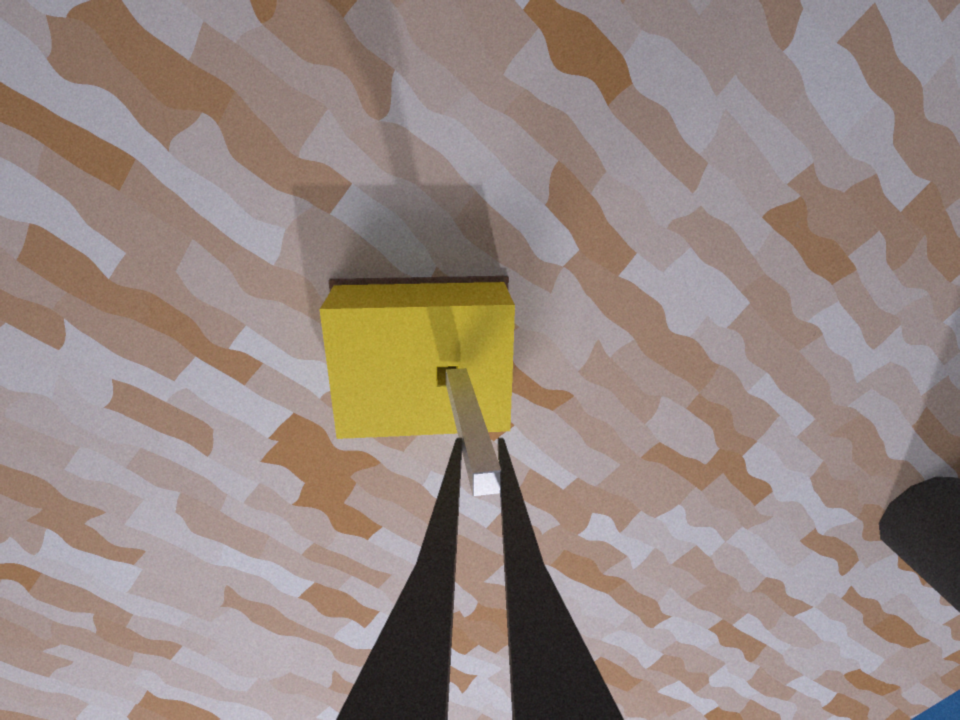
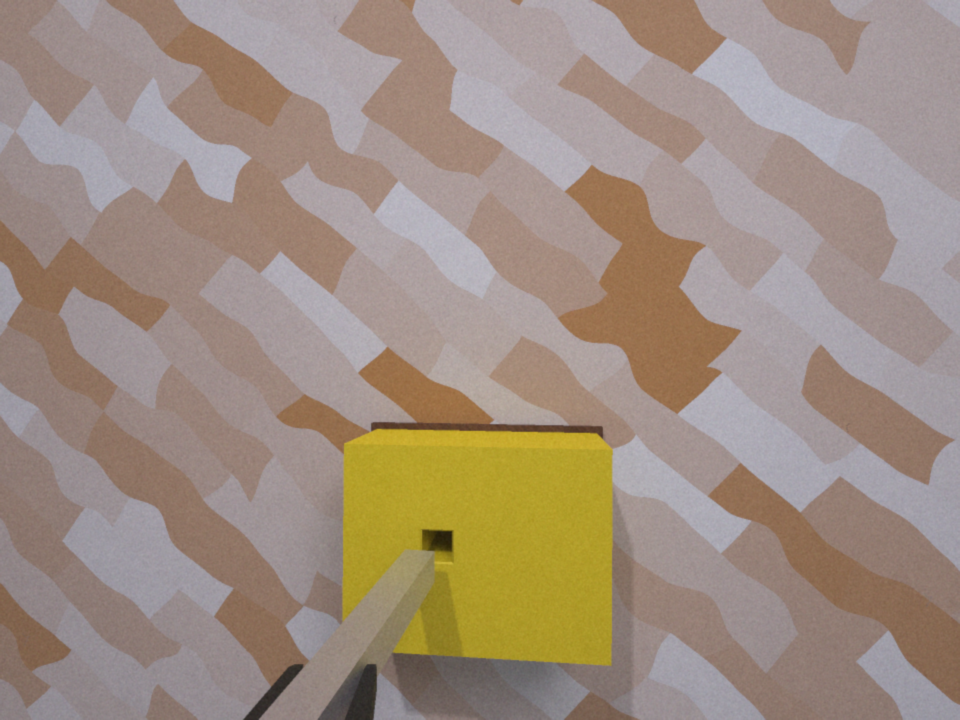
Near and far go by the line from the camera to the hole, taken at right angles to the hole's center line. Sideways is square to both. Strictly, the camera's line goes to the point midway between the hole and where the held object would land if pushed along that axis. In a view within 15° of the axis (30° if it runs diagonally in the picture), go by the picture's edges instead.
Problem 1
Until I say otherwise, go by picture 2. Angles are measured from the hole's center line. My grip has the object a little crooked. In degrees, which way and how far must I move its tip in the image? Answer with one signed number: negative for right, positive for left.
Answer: 4°
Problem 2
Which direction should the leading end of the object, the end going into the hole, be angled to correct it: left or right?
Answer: left
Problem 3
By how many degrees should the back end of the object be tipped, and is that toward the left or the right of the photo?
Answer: 4°, toward the right.
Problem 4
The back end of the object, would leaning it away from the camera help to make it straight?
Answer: No
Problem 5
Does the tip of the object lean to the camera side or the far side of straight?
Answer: It leans to the camera side, by 2°.
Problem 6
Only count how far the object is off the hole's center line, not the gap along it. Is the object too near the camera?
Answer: No
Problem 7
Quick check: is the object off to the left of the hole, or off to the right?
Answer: It's off to the left.
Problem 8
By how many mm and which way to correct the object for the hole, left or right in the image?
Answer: 2.0 mm right
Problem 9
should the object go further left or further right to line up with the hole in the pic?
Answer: further right
